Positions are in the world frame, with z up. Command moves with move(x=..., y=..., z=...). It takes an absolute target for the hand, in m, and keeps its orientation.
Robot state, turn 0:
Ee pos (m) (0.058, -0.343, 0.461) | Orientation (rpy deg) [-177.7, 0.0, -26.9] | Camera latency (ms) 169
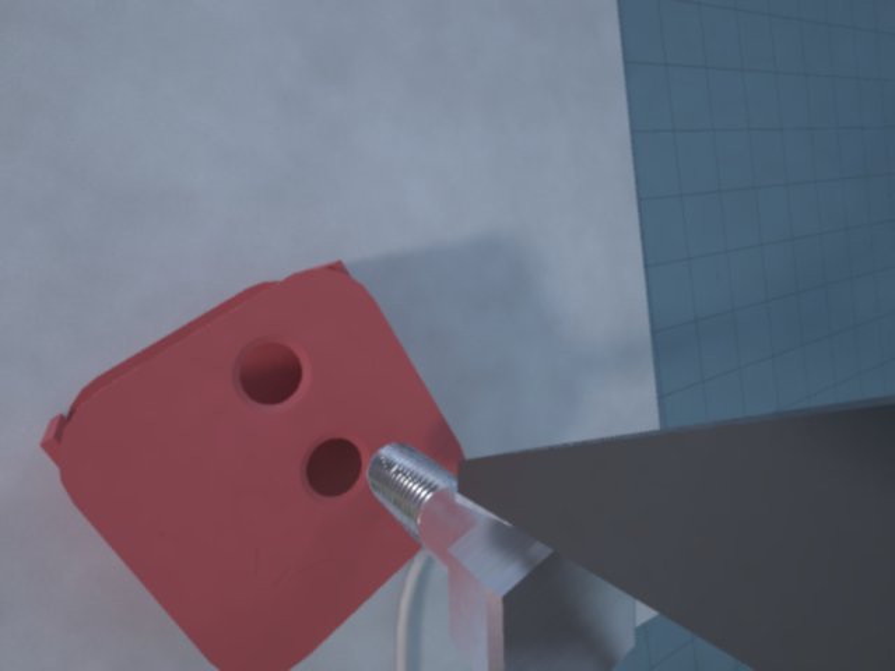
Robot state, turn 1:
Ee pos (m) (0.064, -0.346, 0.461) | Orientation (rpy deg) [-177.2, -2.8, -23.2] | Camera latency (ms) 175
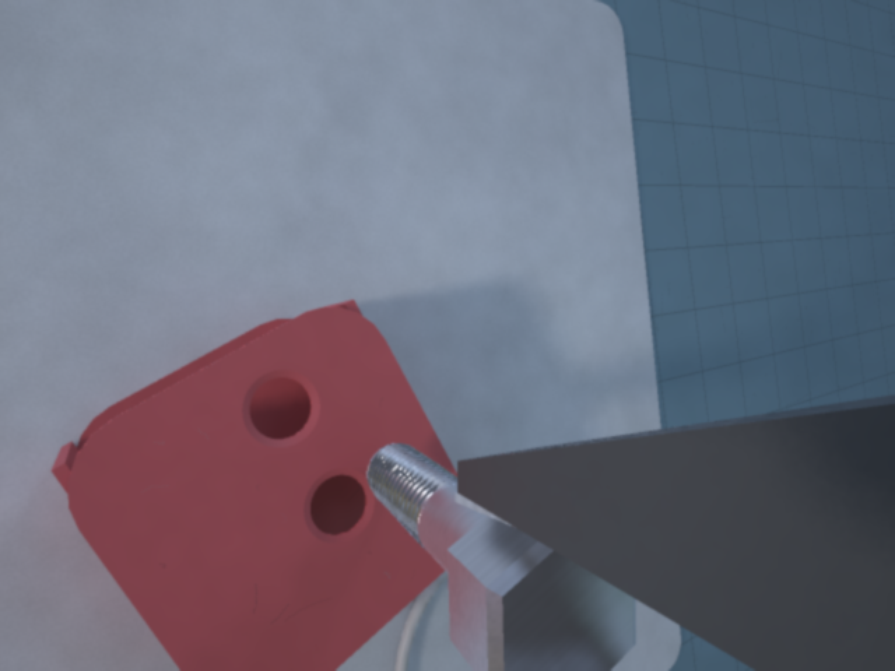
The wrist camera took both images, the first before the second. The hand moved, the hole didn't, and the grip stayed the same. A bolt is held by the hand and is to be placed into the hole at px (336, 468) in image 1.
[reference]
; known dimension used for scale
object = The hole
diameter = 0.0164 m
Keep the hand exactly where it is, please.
move(x=0.064, y=-0.346, z=0.461)

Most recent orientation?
[-177.2, -2.8, -23.2]

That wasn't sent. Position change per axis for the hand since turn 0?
(0.006, -0.003, 0.000)
